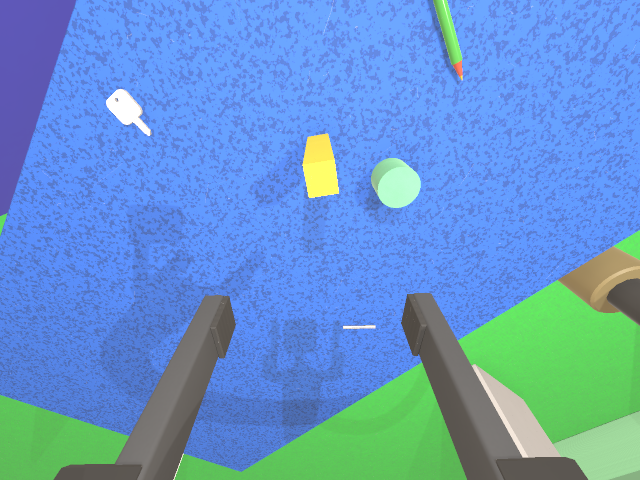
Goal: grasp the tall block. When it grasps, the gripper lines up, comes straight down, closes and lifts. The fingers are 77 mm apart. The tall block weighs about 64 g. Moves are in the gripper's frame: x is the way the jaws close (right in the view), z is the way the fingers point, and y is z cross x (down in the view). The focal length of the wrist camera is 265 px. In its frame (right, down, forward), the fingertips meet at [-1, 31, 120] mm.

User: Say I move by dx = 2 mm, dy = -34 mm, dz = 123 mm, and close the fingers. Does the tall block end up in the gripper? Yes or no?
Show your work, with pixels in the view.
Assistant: Open fingertips: [271, 165] and [368, 164]
Their height above the table: 101 mm
Way in: clear.
The fingers overlap it by 22 mm from their tips.
Width at the pads: 25 mm
Once gripped, the pads press on it head-on.
Weight: about 64 g
Center of mass: [320, 159], 7 mm horizontally from the middle of where it's gripped
The pads can hold that.
Answer: Yes

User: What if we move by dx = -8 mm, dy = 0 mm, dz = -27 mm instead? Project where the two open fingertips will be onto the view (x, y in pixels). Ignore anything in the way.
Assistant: [191, 365] and [404, 363]

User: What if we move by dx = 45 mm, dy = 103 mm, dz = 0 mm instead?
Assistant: [329, 427] and [448, 425]

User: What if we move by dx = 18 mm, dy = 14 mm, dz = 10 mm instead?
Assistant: [278, 316] and [429, 314]

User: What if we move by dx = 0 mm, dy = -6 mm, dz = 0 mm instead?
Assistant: [231, 299] and [406, 297]

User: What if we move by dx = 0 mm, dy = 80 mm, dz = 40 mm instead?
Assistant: [266, 350] and [371, 349]

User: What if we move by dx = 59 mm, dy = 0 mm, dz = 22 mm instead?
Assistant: [358, 278] and [504, 277]

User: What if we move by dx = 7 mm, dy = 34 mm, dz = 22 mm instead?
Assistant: [264, 325] and [396, 323]

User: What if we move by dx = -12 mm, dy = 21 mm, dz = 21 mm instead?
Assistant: [227, 311] and [365, 310]
